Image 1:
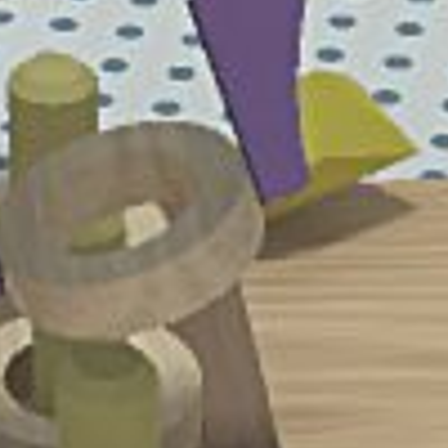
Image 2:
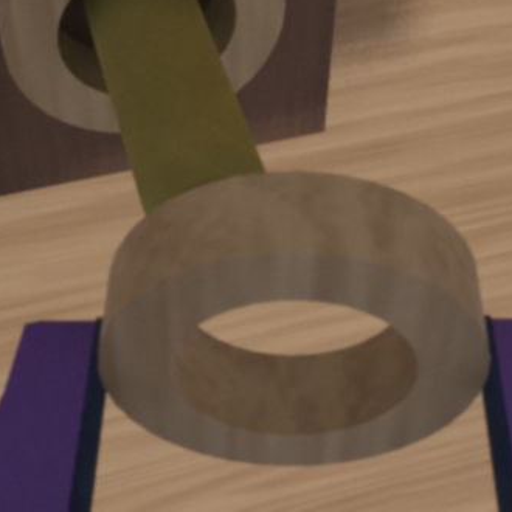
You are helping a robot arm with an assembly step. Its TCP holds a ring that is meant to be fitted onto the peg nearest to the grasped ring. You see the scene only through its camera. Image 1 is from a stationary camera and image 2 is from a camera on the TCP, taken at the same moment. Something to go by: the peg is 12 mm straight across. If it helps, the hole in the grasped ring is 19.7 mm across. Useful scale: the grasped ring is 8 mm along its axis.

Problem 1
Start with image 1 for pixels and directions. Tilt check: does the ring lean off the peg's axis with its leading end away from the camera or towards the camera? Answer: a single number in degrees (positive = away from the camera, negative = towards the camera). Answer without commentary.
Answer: 2
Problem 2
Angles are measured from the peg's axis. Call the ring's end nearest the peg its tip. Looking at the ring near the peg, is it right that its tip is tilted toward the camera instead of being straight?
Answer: No
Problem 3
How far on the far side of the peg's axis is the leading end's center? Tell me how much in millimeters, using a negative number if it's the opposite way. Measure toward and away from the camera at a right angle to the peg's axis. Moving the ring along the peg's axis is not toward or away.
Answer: 3
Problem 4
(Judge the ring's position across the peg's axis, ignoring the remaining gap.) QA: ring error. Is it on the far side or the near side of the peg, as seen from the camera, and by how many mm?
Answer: Far side, 3 mm
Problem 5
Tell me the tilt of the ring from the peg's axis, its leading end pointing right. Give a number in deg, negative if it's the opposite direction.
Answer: 17
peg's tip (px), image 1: x=107, y=361
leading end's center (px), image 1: x=137, y=255
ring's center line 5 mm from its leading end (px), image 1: x=124, y=221
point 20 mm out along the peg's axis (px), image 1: x=106, y=218
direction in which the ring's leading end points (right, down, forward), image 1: [0.36, 0.82, 0.45]
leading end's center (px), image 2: x=293, y=290
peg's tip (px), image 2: x=210, y=206
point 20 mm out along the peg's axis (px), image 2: x=273, y=388
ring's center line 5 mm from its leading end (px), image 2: x=293, y=341
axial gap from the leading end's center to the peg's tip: 13 mm
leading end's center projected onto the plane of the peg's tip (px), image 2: x=250, y=180
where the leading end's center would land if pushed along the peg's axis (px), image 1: x=137, y=347
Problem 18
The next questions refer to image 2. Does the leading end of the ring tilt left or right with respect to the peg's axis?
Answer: right
